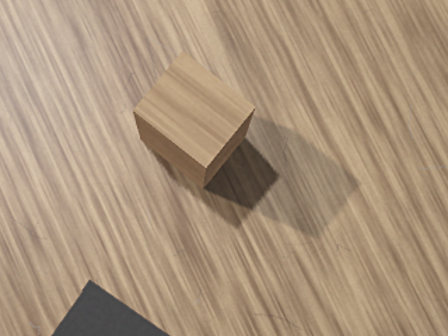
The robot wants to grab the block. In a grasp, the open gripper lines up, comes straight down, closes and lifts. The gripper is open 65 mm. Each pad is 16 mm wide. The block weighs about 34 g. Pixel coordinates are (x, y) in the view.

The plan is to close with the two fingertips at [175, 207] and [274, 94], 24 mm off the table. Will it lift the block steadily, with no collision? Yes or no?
Yes
